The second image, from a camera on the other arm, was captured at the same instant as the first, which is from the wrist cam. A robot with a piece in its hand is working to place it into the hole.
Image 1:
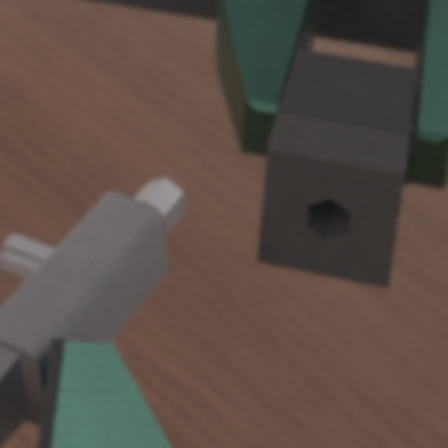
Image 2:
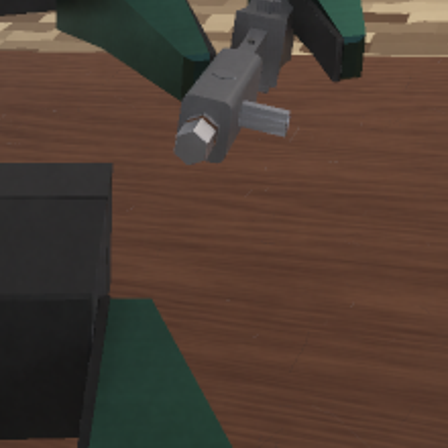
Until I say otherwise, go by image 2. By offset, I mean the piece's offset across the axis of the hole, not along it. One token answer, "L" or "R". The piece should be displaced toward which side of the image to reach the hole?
L
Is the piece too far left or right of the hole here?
right
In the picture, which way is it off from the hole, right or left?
right
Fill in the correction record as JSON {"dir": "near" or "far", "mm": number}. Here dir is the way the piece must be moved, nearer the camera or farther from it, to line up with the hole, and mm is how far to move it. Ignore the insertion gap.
{"dir": "far", "mm": 7}
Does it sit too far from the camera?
No.
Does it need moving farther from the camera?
Yes.
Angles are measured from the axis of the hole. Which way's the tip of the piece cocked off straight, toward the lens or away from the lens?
Toward
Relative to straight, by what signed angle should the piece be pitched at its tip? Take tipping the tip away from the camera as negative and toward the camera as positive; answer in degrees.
-4°
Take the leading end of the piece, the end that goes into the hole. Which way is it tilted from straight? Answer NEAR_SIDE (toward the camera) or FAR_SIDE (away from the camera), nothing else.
NEAR_SIDE
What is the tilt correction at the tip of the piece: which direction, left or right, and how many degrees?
Right, 16°
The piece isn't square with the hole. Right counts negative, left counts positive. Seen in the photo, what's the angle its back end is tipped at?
-16°
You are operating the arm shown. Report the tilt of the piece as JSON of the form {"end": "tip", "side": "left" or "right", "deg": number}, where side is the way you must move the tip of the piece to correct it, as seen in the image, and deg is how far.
{"end": "tip", "side": "right", "deg": 16}
